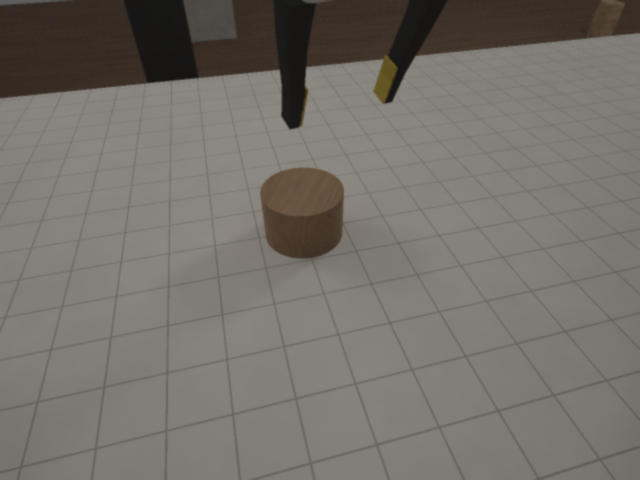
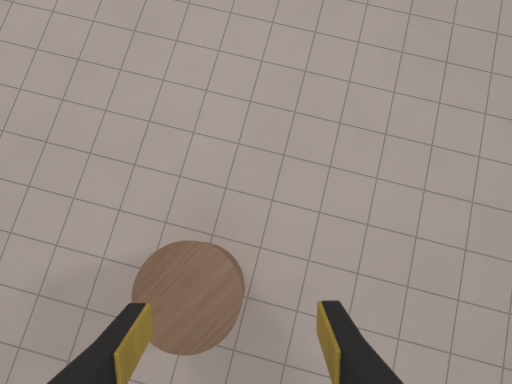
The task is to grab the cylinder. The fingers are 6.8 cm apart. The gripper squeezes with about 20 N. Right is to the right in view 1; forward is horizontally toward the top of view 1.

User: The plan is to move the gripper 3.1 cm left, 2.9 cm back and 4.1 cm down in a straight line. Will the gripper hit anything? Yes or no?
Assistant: No
